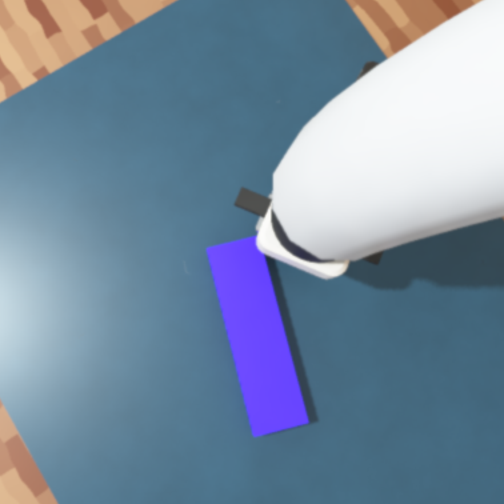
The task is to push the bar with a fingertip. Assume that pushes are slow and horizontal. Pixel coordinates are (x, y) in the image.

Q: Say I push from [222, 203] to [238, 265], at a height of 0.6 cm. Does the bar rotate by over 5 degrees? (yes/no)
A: no

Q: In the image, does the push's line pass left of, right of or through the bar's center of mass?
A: Through it

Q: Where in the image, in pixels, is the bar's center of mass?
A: [255, 333]

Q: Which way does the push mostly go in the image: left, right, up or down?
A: down
